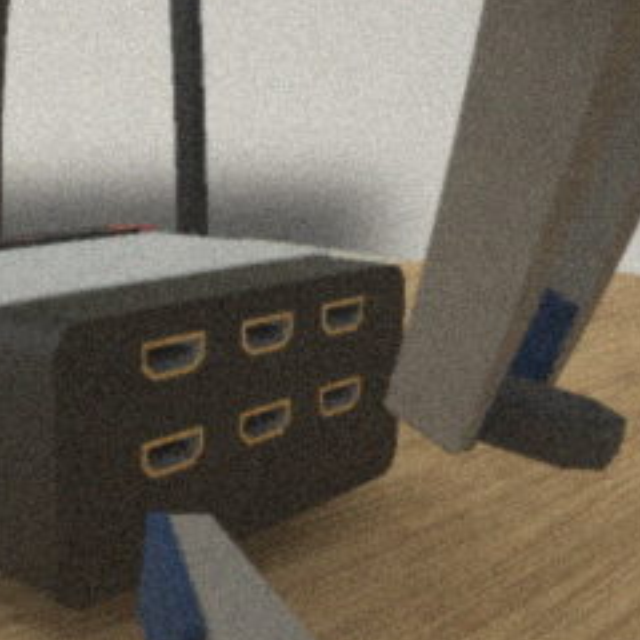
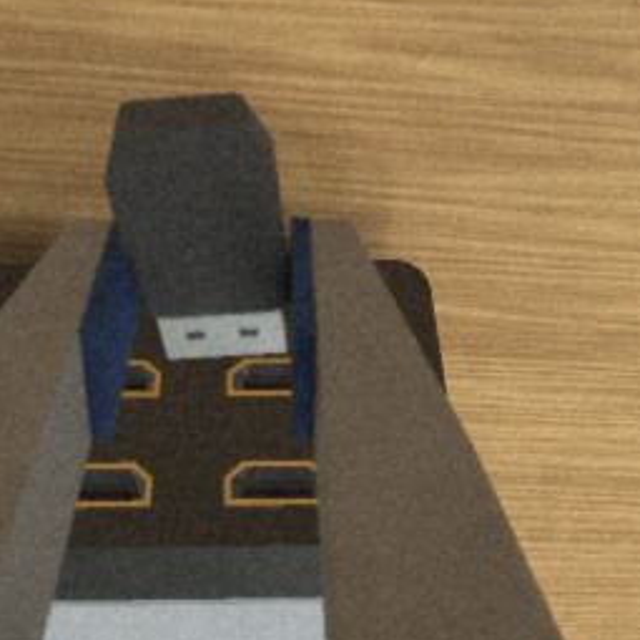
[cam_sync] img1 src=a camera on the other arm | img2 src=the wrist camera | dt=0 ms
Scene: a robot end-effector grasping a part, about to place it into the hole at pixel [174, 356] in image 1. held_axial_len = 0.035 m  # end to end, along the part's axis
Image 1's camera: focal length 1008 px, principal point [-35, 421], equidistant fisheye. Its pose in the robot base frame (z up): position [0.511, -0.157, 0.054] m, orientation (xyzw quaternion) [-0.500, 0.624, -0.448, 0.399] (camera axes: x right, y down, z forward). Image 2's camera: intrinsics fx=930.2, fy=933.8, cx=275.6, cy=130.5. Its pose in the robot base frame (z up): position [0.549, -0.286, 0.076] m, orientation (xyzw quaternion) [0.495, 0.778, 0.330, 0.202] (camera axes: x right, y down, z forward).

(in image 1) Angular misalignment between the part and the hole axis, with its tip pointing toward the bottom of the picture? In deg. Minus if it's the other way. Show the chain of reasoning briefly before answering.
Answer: Tip at [406, 380]
30 mm back along its center line: [584, 434]
If it were straight, that would be at [582, 418]
The difference has a component of 15.1 px toward the bottom of the picture
At about 7.08 px/mm, that's 15.1 / 7.08 = 2.1 mm
Its tail end leans asin(2.1 / 30) = 4° that way, so its tip points toward the top of the picture
So: -4

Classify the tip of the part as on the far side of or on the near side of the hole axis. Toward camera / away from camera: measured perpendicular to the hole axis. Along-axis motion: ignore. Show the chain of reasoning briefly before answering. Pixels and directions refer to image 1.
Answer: Image 1: tip at [406, 380], hole at [174, 356]
Image 2: tip at [228, 341], hole at [277, 482]
Let g be the gap along the axis, d the offset away from image 1's camera, and s the offset downward in image 1
s ≈ -4.0 mm
In image 1 it looks 36.8 mm out along the axis: 0.75 g + 0.66 d + 0.01 s = 36.8
In image 2 it looks -6.0 mm across the axis (right is positive): -0.96 d + 0.27 s = -6.0
Solving: g = 44.6 mm, d = 5.1 mm
So: Far side

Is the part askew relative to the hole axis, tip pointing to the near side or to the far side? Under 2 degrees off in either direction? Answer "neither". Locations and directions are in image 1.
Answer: Near side
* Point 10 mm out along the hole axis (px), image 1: [216, 365]
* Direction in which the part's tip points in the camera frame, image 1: [-0.66, -0.28, 0.70]
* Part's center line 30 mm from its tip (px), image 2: [187, 152]
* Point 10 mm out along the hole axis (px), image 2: [277, 453]
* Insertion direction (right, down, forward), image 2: [0.00, 0.70, 0.71]
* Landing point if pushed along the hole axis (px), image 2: [238, 498]
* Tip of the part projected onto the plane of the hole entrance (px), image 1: [196, 338]

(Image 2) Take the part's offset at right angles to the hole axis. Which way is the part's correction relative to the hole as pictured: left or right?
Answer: Right

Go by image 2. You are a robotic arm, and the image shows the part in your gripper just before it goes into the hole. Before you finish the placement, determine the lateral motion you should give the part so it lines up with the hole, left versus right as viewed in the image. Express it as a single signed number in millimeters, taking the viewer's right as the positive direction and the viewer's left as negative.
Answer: +6.1 mm
